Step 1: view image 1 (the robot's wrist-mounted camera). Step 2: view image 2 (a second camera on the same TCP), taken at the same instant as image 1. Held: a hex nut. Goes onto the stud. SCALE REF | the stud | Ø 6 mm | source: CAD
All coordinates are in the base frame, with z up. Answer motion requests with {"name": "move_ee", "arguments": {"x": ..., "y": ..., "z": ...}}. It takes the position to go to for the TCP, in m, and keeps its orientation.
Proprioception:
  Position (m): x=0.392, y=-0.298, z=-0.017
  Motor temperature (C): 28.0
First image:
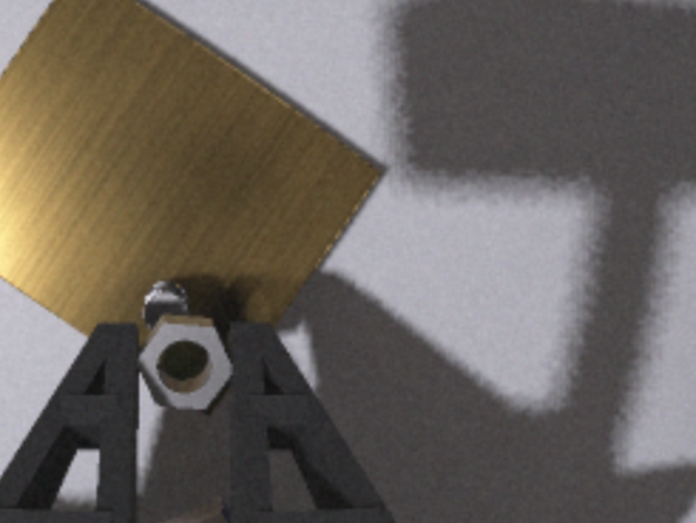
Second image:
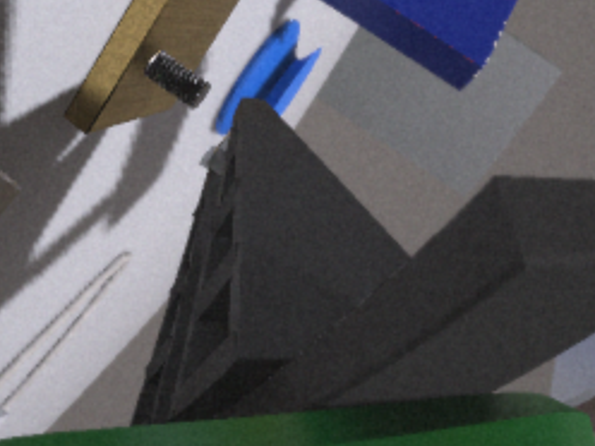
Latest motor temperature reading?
28.0 C
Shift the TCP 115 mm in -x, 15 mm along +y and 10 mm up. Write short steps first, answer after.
Now at x=0.392, y=-0.298, z=-0.017
Move by x=-0.115, y=0.015, z=0.010
x: 0.392 - 0.115 = 0.277
y: -0.298 + 0.015 = -0.283
z: -0.017 + 0.010 = -0.007
Answer: {"name": "move_ee", "arguments": {"x": 0.277, "y": -0.283, "z": -0.007}}
